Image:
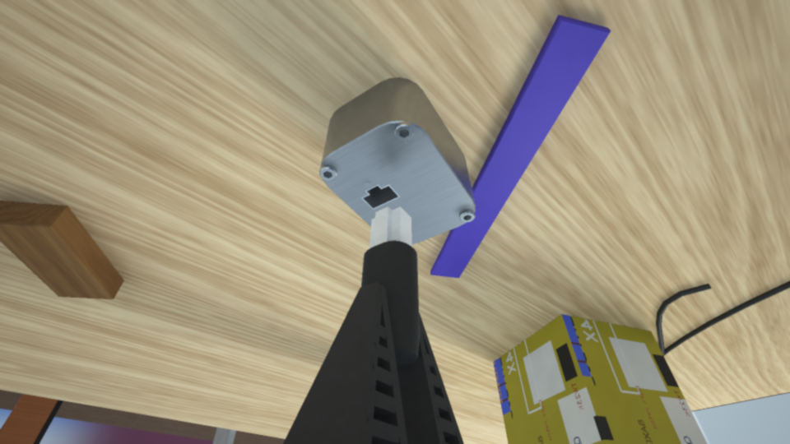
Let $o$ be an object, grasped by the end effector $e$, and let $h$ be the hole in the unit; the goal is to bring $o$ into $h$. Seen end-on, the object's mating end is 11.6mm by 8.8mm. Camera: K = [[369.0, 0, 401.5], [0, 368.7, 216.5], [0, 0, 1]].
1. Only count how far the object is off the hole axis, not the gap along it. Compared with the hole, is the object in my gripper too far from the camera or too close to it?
It's too close to the camera.

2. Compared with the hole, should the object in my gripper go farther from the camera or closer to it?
It should go farther from the camera.

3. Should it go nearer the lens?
No

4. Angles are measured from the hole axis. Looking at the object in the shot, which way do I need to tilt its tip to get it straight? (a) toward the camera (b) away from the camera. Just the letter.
b

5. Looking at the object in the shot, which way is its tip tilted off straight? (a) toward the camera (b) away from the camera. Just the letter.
a

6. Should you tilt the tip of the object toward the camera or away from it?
away

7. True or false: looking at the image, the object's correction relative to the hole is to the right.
False

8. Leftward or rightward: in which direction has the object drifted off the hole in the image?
Rightward

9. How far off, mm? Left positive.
-3.9 mm
